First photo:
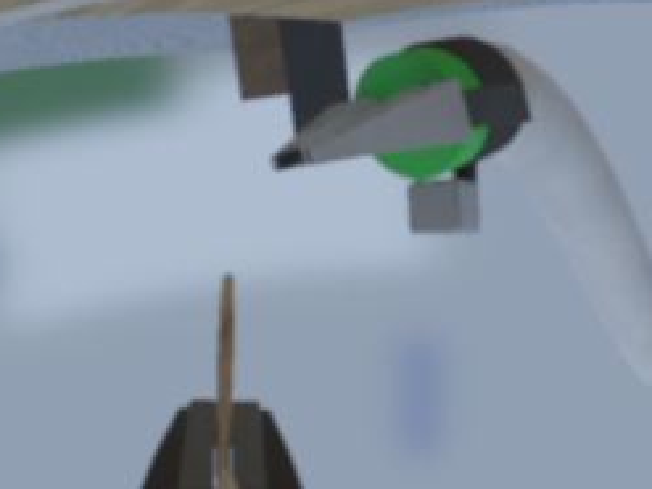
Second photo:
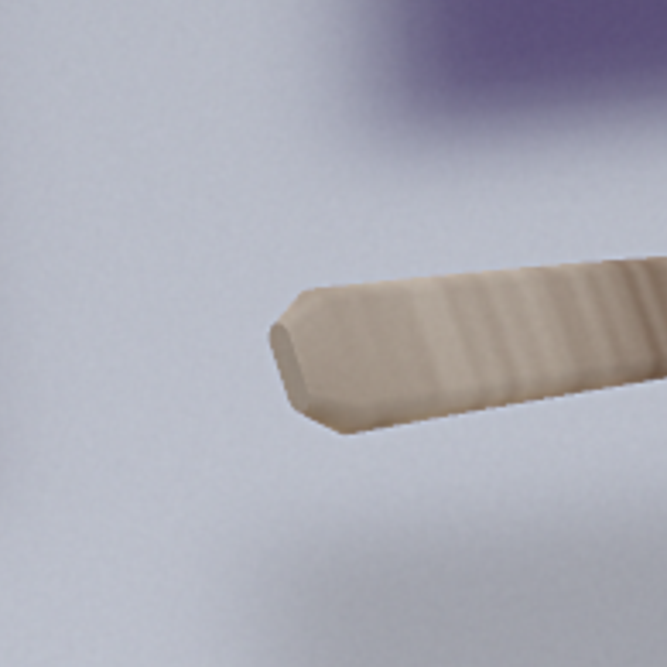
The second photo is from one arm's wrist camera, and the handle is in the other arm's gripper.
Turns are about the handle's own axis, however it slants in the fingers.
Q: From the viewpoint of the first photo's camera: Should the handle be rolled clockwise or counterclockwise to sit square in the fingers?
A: counterclockwise

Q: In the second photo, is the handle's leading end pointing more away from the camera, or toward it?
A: toward

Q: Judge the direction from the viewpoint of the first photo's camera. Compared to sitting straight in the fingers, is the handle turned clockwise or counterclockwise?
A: clockwise
